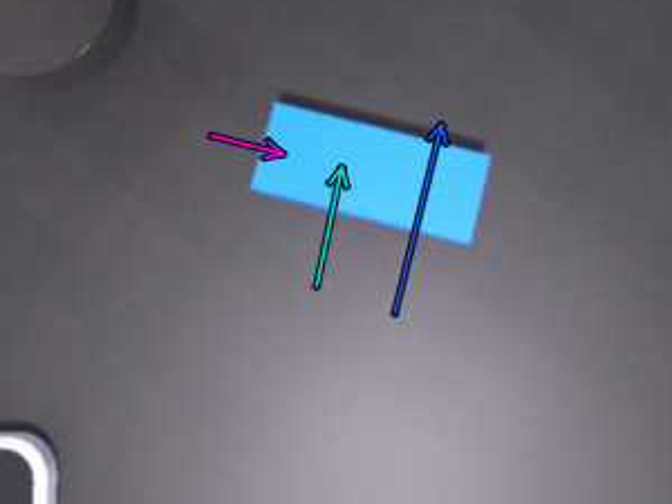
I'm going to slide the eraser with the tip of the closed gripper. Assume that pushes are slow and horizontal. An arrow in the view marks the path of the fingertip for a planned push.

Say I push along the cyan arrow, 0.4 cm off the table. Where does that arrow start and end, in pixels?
From (316, 287) to (341, 167)

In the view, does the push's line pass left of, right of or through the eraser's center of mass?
Left of it

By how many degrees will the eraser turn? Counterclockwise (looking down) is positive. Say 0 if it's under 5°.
-24
